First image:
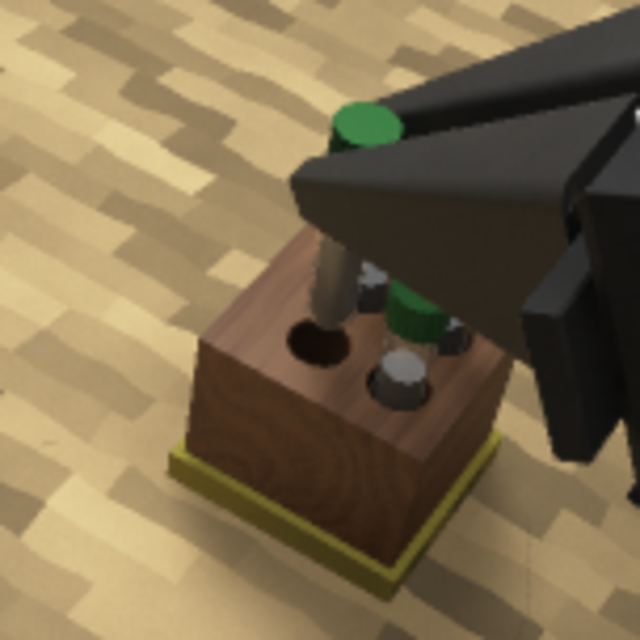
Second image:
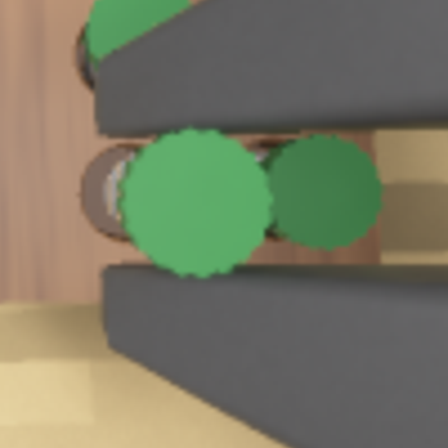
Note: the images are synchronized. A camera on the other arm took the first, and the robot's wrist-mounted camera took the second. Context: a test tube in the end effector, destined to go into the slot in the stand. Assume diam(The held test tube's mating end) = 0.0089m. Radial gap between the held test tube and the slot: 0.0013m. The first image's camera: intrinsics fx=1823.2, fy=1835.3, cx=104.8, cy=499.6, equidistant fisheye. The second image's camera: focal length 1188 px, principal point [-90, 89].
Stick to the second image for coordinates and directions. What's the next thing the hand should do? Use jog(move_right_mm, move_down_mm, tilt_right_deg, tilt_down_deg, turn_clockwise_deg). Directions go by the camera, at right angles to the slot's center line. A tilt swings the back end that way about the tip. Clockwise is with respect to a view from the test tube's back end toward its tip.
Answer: jog(-0.9, 0.0, 0, 0, 0)
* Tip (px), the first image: [330, 313]
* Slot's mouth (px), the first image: [319, 342]
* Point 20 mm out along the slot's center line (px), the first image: [335, 261]
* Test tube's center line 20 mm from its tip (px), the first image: [346, 230]
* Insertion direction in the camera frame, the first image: [-0.05, 0.61, 0.79]
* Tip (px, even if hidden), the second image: [144, 193]
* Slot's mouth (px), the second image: [131, 193]
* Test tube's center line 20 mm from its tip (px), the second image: [163, 197]
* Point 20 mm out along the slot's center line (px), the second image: [146, 196]
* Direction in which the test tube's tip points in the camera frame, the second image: [0.10, 0.07, 0.99]
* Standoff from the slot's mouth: 8 mm
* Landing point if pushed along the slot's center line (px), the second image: [138, 193]
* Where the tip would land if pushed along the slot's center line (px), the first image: [323, 344]

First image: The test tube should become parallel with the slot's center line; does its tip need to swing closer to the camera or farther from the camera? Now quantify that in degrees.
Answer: 0°

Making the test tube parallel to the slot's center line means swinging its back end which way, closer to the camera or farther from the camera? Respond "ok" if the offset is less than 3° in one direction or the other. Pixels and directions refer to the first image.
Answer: ok
